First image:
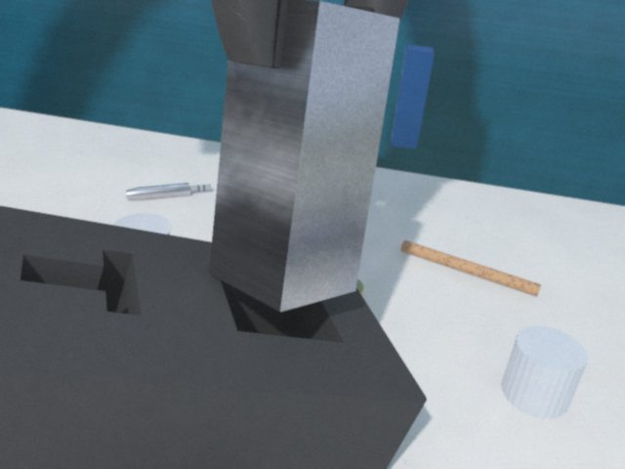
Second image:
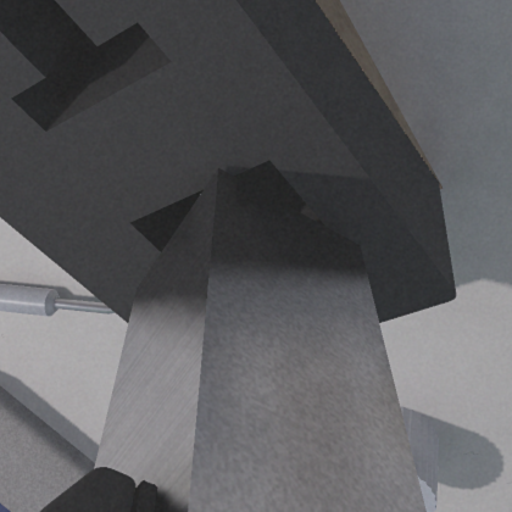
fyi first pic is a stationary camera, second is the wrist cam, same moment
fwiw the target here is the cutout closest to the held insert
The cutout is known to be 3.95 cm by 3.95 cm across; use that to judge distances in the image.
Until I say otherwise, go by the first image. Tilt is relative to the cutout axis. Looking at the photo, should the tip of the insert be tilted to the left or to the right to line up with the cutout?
To the left.

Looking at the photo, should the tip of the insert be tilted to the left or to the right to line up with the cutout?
To the left.

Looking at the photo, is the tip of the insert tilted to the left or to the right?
To the right.

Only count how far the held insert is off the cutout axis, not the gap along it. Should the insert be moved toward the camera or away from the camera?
toward the camera

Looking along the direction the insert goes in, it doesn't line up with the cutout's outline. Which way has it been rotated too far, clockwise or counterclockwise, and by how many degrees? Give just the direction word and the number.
counterclockwise 24.4

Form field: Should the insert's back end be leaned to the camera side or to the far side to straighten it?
The back end should be leaned 6.7° to the camera side.

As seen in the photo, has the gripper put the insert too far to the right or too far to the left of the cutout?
It has put it too far to the left.
